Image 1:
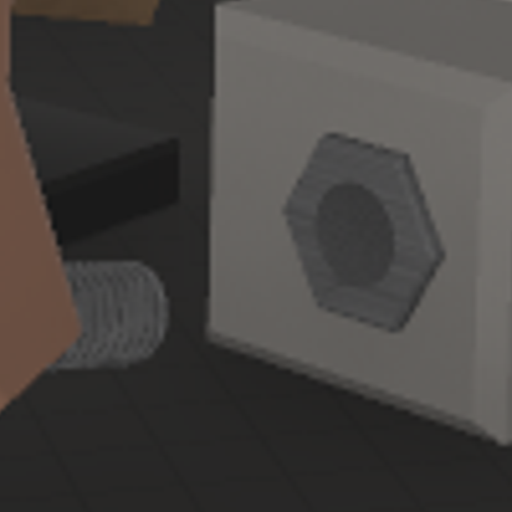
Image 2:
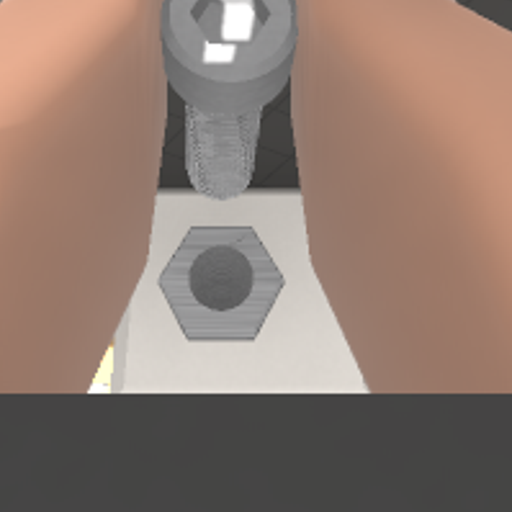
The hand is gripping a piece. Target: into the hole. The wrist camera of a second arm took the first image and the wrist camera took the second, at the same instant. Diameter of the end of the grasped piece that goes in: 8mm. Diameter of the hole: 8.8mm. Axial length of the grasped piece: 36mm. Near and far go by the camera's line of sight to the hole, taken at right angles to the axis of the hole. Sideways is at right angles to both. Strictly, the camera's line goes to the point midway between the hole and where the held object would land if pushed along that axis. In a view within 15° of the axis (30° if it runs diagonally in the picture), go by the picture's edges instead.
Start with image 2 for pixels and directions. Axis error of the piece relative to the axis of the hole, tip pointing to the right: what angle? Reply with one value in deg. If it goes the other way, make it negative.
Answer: -2
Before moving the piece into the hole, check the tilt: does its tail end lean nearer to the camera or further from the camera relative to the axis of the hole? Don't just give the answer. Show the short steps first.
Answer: If it were straight, the piece would be seen about 32° from end-on
It's seen about 21° from end-on
Its tail end leans 32 - 21 = 11° nearer to the camera, so its tip points further from the camera
Final answer: Nearer
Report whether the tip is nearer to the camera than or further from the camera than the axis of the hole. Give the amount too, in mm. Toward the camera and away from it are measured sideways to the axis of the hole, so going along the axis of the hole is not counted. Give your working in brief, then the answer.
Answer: Image 2: tip at (219, 167), hole at (221, 277)
Image 1: tip at (134, 312), hole at (354, 234)
Let g be the gap along the axis, d the offset away from image 2's camera, and s the offset to the right in image 2
s ≈ 0.0 mm
In image 2 it looks 11.7 mm out along the axis: 0.44 g + 0.9 d = 11.7
In image 1 it looks 18.1 mm out along the axis: 0.7 g + 0.31 d + 0.64 s = 18.1
Solving: g = 25.7 mm, d = 0.5 mm
Final answer: Further, 0.5 mm
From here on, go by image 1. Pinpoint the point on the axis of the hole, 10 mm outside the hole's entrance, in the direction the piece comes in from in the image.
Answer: (272, 261)
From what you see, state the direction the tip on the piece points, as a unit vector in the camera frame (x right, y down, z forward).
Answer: [0.66, 0.13, 0.73]
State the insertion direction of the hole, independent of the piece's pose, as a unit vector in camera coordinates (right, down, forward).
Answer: [0.66, -0.06, 0.75]
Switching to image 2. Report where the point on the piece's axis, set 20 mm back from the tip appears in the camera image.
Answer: (224, 92)
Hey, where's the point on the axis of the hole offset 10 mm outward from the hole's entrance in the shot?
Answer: (220, 239)
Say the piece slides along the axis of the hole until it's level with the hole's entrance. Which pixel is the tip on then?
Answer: (221, 274)
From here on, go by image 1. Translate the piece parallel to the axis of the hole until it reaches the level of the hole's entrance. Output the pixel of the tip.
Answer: (355, 238)
